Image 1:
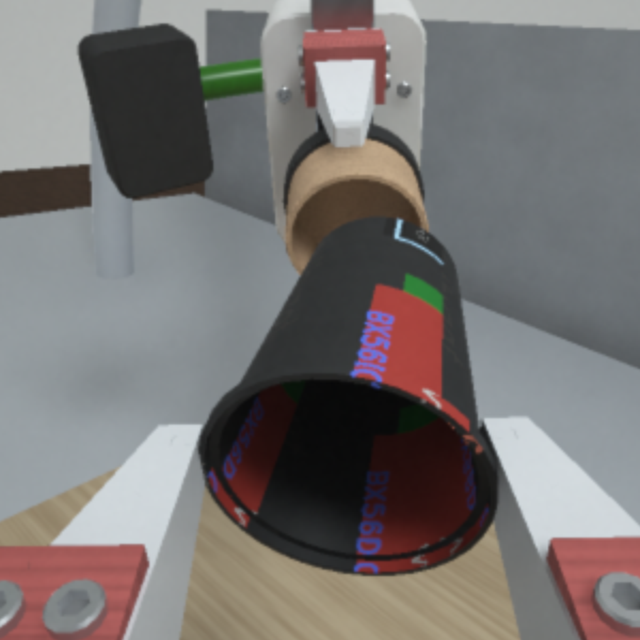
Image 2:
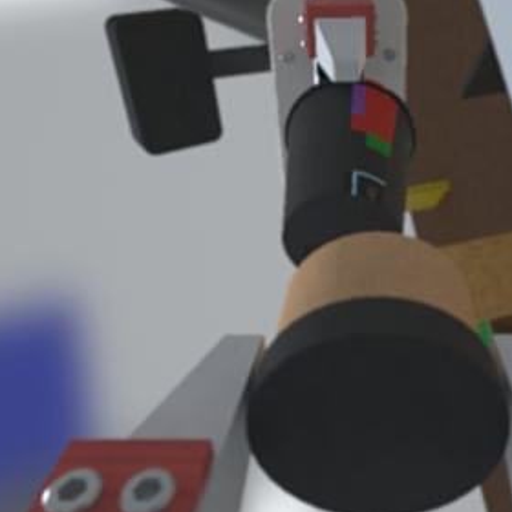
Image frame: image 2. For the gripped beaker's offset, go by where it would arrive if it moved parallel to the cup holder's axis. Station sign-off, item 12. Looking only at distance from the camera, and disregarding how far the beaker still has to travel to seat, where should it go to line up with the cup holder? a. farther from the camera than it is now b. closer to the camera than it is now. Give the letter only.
b

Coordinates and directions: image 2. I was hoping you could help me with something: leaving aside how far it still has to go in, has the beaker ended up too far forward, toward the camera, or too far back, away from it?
back

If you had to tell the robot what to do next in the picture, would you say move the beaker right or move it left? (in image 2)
I'd say move it right.

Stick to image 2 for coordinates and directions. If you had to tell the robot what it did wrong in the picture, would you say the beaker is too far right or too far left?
I'd say it's too far left.

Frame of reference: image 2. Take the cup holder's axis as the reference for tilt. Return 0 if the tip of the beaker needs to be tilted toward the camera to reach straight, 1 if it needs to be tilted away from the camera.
0

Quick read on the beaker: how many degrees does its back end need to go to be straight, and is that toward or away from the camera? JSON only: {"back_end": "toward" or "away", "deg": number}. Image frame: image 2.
{"back_end": "away", "deg": 10}
